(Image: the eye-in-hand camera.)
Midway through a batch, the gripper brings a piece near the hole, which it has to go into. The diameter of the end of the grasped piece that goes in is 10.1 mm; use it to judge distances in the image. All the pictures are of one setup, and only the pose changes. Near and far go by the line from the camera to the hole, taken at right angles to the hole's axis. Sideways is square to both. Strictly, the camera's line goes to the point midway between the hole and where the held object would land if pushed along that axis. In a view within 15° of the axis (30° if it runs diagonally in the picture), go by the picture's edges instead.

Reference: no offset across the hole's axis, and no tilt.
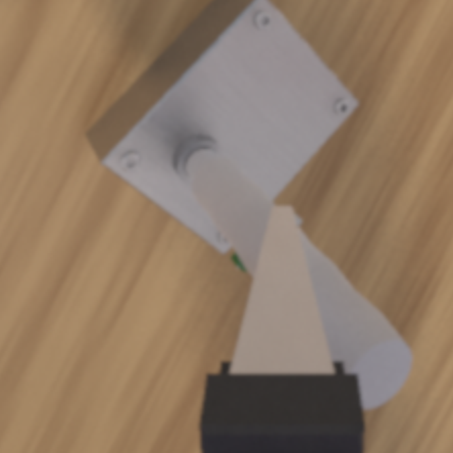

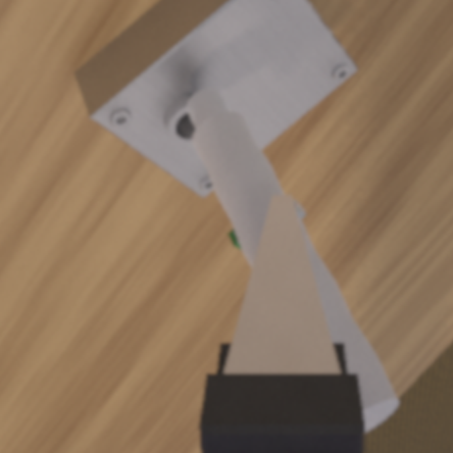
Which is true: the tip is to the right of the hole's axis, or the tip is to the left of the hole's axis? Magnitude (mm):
5.7 mm right

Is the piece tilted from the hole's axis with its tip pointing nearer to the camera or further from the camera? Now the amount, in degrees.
5.6° nearer

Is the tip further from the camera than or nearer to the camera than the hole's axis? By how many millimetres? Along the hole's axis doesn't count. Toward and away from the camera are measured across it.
7.8 mm nearer
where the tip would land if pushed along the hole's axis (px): [201, 96]

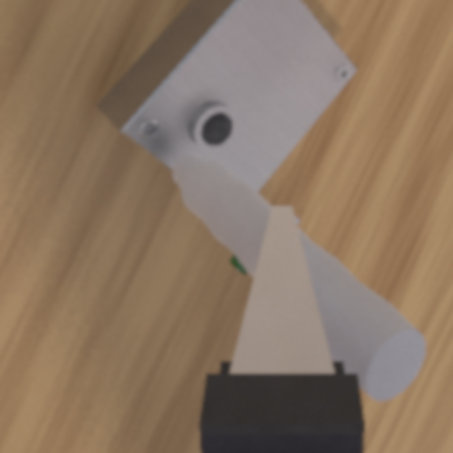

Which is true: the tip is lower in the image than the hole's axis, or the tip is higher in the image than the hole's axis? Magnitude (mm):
13.8 mm lower

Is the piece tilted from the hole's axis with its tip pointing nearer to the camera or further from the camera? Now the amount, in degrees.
1.1° further

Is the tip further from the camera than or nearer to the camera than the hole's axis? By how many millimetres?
1.7 mm nearer
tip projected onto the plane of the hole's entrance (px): [182, 163]

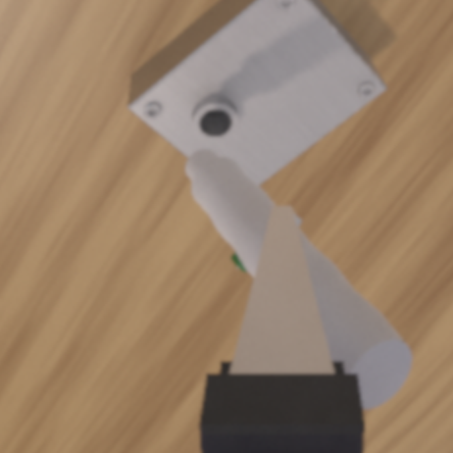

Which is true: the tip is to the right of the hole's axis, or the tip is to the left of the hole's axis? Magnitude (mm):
5.0 mm left

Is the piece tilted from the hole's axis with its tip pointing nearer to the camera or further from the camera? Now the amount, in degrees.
8.7° further

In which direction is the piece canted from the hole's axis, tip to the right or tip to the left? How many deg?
18.8° left

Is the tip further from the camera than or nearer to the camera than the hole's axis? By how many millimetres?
0.1 mm nearer
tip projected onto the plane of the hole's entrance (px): [199, 124]

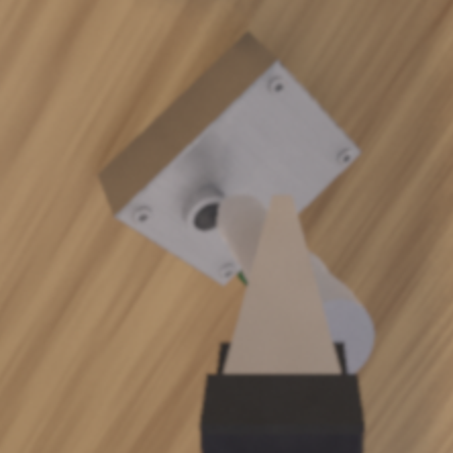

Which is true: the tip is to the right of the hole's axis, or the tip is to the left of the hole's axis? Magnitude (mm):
7.2 mm right

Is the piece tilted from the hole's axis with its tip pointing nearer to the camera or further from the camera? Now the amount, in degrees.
27.7° further

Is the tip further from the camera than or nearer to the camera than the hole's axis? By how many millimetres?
1.0 mm nearer
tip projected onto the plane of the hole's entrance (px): [229, 201]

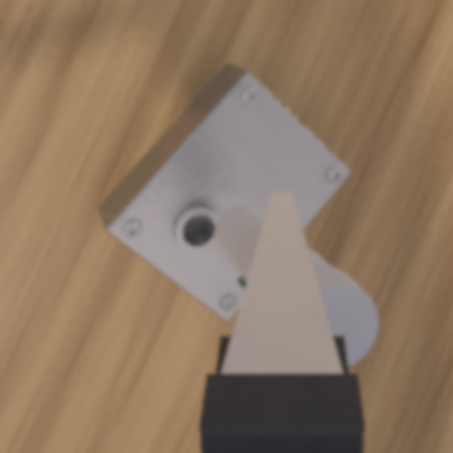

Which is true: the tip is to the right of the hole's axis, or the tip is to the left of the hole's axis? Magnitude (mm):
6.9 mm right

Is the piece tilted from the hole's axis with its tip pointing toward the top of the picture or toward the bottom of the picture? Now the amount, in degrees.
9.7° down

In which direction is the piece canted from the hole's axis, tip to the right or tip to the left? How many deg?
5.3° right

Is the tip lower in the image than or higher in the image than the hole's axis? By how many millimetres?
5.7 mm higher
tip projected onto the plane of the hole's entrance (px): [219, 209]

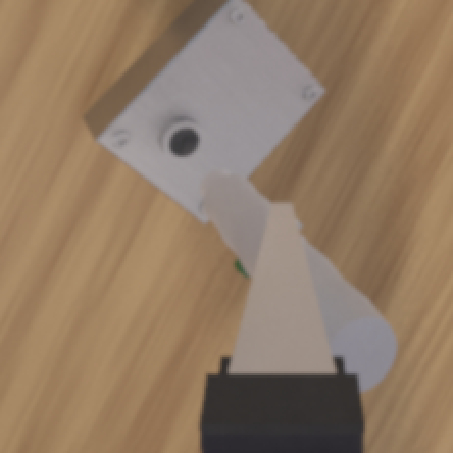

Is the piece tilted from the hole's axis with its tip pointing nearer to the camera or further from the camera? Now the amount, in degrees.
9.7° further

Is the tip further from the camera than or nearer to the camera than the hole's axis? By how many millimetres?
1.9 mm further
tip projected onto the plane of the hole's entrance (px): [185, 148]

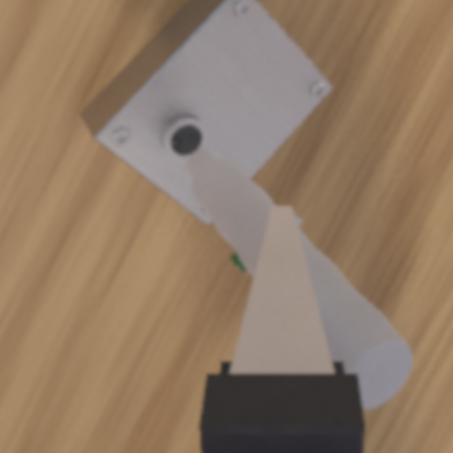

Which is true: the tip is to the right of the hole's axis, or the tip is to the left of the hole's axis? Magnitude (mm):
1.2 mm left

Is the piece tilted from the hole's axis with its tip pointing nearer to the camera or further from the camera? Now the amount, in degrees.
0.0°

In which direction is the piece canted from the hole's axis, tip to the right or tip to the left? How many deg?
0.0°

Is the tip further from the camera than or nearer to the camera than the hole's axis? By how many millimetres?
2.0 mm nearer
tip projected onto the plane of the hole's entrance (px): [179, 138]
